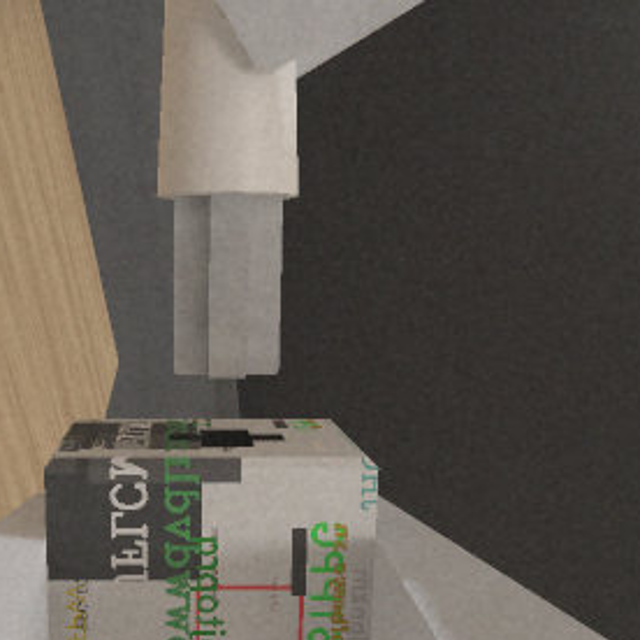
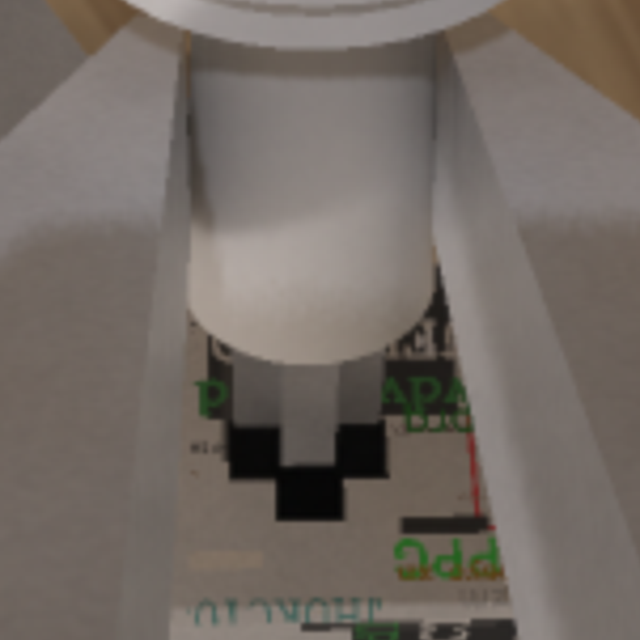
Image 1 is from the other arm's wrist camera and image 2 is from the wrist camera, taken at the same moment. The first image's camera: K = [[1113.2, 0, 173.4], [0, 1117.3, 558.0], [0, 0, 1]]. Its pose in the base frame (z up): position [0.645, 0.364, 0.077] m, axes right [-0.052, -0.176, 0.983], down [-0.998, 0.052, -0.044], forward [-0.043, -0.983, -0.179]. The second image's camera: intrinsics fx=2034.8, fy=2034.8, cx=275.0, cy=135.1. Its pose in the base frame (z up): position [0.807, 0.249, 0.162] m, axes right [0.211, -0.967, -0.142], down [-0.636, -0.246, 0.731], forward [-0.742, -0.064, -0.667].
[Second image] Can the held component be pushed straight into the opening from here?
Yes. It's lined up and straight, so guide it straight in.

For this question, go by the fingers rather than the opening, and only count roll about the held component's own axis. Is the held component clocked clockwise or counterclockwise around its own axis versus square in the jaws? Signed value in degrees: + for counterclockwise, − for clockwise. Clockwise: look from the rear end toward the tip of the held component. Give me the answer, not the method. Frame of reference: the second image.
0
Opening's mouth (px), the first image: (225, 437)
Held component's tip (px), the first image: (225, 372)
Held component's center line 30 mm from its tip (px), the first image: (228, 106)
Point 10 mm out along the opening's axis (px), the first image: (226, 355)
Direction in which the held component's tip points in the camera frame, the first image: [0.00, 0.97, 0.26]
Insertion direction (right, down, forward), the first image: [0.00, 0.97, 0.26]
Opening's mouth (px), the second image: (308, 449)
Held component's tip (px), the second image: (306, 403)
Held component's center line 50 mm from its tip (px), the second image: (313, 34)
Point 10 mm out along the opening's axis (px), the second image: (309, 393)
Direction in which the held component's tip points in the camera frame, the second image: [0.00, 0.61, 0.80]
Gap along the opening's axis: 7.9 mm
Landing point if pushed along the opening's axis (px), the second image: (305, 447)
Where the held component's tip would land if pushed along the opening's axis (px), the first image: (224, 437)

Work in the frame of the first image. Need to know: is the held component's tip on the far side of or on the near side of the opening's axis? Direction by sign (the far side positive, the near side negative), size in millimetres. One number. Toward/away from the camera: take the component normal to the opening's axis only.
-0.3
